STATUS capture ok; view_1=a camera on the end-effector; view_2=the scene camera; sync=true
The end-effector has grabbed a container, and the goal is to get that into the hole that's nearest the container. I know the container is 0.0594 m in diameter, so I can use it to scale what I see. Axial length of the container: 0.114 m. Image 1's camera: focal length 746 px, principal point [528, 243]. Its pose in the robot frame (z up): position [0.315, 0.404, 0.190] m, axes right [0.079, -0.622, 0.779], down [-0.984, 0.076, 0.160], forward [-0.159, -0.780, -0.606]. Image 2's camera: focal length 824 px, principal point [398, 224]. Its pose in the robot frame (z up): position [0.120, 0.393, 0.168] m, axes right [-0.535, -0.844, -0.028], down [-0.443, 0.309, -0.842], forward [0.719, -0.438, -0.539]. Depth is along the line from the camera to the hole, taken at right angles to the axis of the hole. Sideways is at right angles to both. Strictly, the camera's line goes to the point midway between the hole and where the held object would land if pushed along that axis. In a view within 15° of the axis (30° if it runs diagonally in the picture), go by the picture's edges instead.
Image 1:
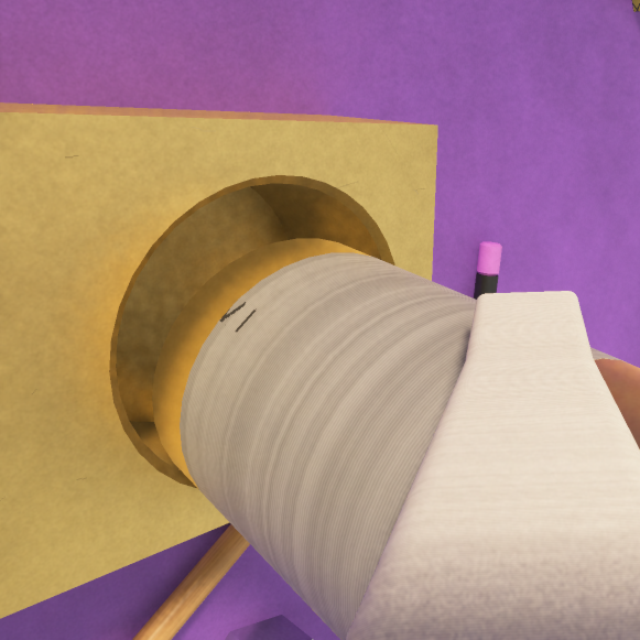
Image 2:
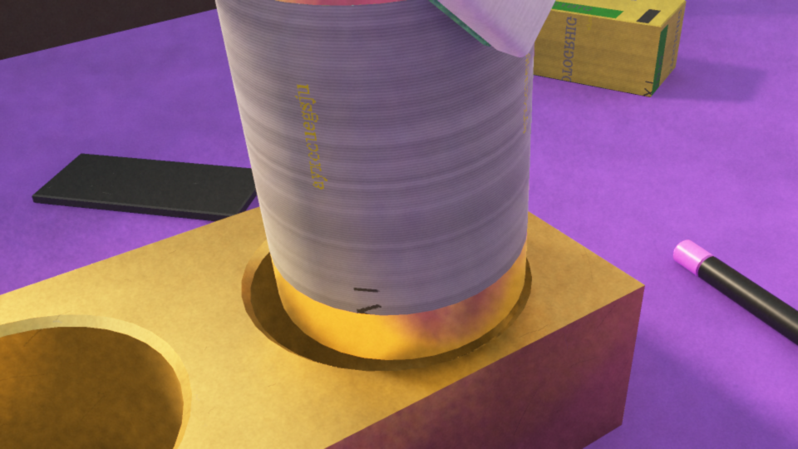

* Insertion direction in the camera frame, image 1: [-0.78, -0.16, 0.61]
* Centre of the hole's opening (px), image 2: [386, 271]
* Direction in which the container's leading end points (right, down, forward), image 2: [0.07, 0.78, 0.62]
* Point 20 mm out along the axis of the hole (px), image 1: [333, 356]
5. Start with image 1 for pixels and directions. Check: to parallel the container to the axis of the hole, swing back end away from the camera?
Yes
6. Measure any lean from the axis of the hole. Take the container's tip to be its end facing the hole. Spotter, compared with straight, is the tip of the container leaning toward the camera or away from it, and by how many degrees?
Away from the camera, 2.6°
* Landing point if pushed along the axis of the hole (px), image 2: [401, 283]
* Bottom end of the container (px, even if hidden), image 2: [401, 273]
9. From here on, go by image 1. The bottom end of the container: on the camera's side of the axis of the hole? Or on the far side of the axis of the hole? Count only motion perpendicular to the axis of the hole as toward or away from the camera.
Far side
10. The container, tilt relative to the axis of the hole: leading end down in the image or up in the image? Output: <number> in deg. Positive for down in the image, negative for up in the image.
-5.7
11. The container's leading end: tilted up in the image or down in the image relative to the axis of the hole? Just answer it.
Up
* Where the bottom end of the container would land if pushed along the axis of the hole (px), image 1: [279, 361]
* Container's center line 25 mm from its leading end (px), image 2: [394, 190]
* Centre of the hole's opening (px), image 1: [278, 334]
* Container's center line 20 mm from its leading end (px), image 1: [336, 397]
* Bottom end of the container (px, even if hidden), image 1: [287, 364]
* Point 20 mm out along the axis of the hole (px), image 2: [383, 203]
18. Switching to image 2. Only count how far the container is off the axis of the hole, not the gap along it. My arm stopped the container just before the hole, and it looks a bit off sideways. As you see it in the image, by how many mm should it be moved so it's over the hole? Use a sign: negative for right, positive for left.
+3.7 mm
